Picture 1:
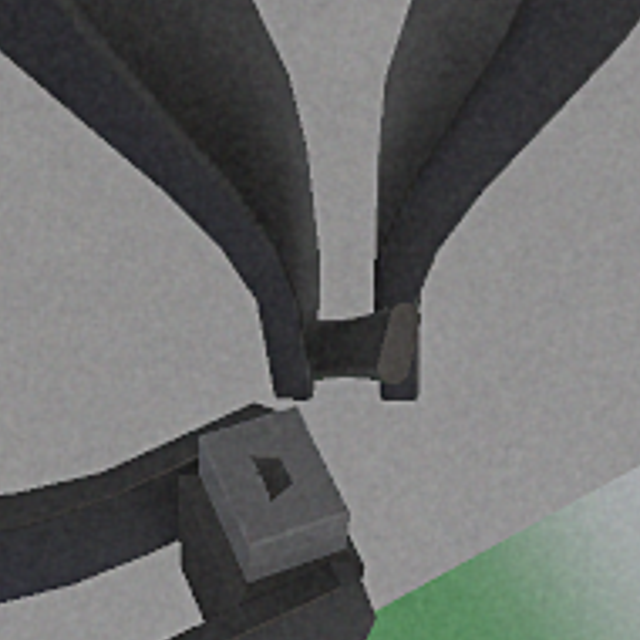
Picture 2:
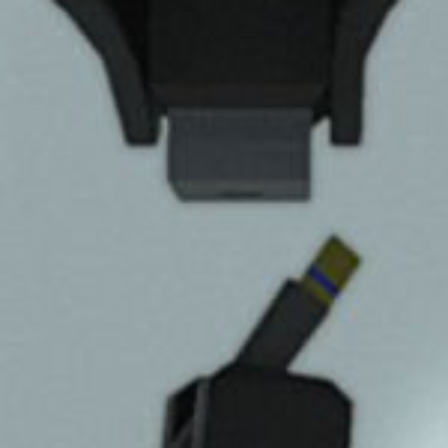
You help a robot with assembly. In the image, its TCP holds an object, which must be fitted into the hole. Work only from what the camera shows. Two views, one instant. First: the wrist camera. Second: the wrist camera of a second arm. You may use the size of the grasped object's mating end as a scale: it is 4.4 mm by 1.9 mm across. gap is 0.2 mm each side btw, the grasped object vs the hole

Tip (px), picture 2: [343, 244]
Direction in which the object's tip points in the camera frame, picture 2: [0.56, -0.79, 0.27]

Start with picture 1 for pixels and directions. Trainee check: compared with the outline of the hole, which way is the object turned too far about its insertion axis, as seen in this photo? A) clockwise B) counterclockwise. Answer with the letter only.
A

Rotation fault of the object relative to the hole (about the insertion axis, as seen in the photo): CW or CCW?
CW
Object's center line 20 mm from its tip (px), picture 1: [339, 348]

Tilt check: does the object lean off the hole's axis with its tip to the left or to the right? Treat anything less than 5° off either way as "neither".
Left

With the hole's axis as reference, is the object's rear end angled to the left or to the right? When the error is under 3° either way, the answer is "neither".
Right
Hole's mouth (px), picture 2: [241, 194]
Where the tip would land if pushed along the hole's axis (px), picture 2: [343, 206]
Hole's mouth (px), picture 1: [273, 473]
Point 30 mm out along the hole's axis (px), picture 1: [288, 270]
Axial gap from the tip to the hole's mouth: 3.7 mm
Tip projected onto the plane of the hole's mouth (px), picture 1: [299, 374]

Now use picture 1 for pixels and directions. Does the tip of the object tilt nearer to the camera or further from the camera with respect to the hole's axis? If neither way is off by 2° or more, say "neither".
Further

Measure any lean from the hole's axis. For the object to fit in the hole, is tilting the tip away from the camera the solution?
No

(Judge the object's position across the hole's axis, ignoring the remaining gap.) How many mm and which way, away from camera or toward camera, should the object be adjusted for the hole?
11.1 mm toward the camera.

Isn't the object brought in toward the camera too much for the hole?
No
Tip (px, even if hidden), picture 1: [301, 352]
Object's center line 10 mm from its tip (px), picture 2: [283, 330]
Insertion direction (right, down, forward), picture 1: [-0.11, 0.55, 0.83]

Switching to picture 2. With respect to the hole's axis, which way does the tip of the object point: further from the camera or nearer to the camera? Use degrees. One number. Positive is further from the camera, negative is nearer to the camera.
7

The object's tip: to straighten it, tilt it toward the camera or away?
Toward, by 7°.
